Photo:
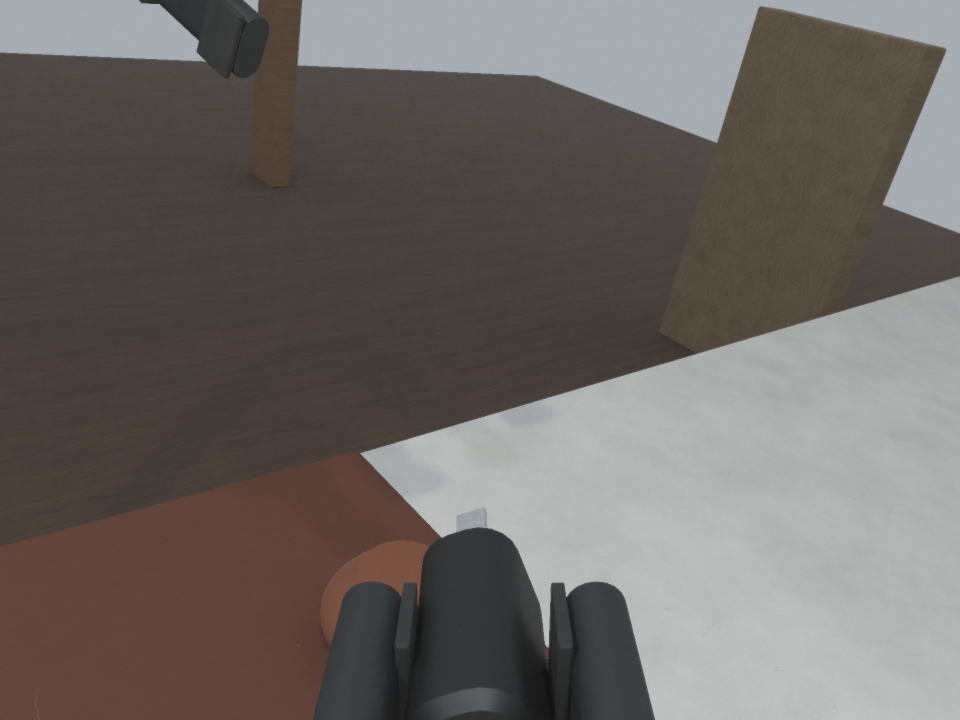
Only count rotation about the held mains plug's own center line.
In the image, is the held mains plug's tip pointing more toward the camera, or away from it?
Away
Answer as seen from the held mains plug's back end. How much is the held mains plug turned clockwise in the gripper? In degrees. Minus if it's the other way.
-20
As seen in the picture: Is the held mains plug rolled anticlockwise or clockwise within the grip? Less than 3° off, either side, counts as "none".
Anticlockwise
